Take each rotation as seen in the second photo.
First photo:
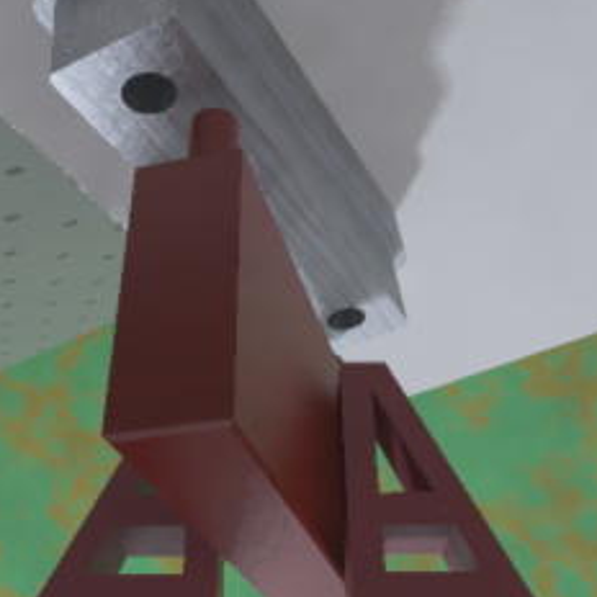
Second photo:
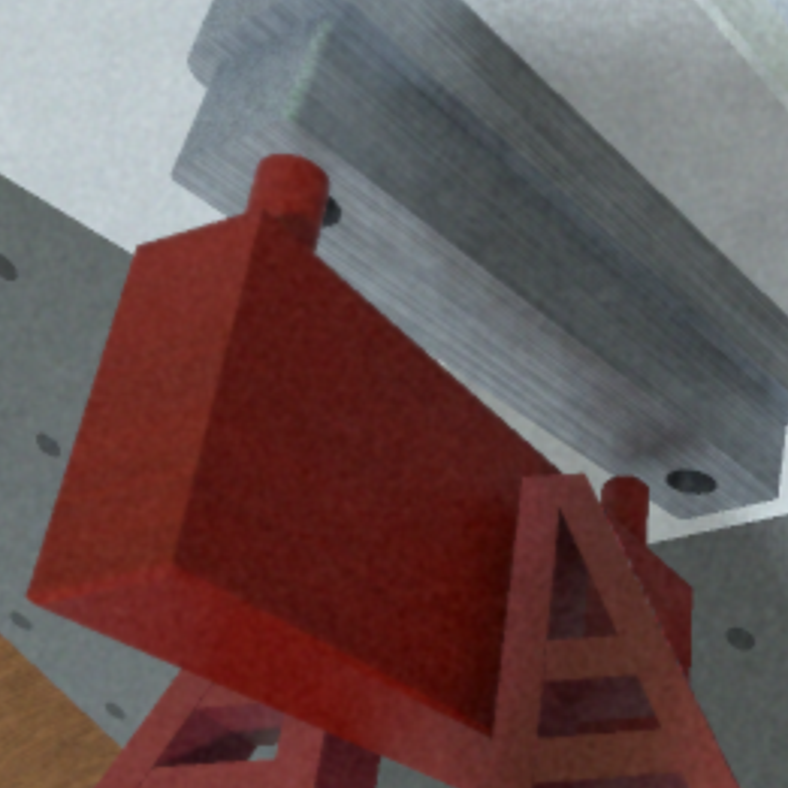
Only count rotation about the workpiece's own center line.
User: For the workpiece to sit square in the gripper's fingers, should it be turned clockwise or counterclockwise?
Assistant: Clockwise
